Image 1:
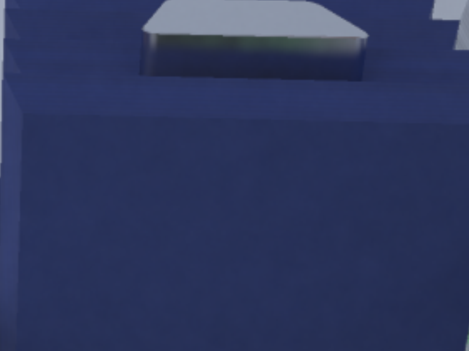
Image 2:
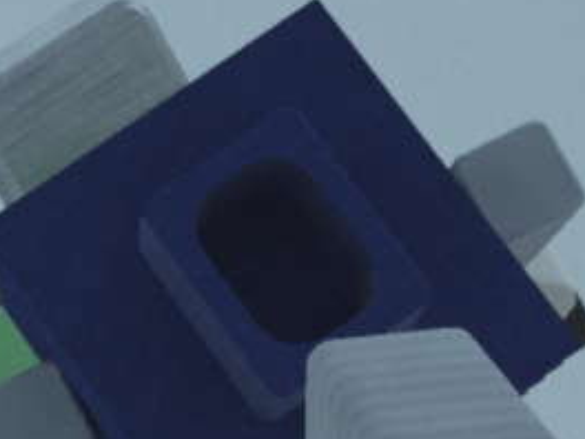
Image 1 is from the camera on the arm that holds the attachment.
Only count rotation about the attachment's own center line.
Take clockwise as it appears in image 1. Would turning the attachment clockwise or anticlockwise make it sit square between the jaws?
anticlockwise
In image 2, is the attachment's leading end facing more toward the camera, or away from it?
toward
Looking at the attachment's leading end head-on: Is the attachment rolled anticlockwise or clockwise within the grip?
anticlockwise
